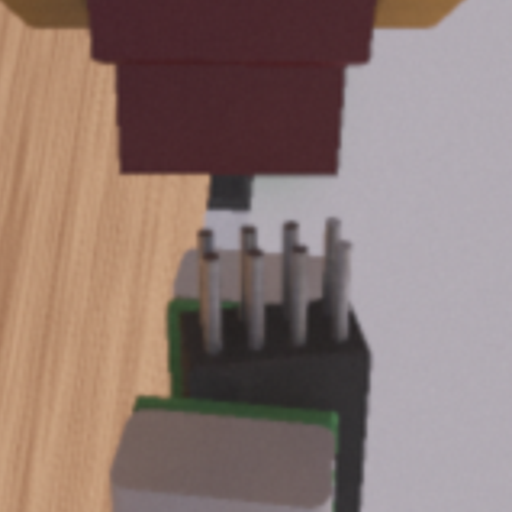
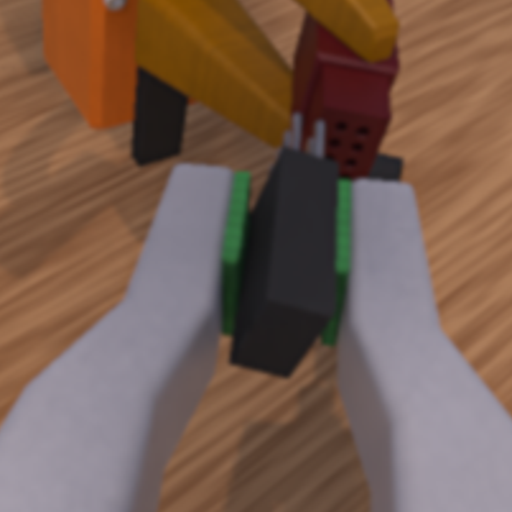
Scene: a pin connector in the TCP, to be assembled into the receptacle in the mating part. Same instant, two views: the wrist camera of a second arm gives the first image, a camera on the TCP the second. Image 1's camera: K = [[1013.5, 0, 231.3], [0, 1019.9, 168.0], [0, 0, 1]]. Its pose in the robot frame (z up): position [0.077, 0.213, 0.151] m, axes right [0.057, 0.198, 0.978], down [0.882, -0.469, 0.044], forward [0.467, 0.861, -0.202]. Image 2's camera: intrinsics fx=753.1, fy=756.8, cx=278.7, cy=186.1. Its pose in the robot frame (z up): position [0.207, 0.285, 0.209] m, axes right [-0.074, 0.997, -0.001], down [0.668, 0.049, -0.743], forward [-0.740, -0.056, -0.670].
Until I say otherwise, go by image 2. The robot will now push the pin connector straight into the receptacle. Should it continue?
No. Twist the pin connector 8° anticlockwise, as seen from its back end. Shift the pin connector 7 mm to the right and 5 mm away from the viewer. Then guide it straight in.
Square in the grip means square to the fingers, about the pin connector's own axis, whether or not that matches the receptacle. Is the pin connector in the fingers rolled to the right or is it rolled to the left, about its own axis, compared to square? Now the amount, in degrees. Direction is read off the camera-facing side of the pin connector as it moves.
right, 17°
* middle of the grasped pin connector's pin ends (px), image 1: (273, 238)
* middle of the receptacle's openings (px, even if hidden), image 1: (228, 143)
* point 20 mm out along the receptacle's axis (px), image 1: (225, 329)
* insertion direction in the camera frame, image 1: [0.02, -0.86, -0.51]
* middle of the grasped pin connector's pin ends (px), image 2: (295, 146)
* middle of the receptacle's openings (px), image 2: (342, 154)
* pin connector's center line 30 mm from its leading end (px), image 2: (281, 313)
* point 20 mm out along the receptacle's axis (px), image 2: (344, 255)
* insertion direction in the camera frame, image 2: [0.04, -0.73, 0.69]
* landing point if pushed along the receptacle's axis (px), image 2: (296, 128)
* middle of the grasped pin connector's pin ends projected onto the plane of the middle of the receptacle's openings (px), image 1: (275, 195)
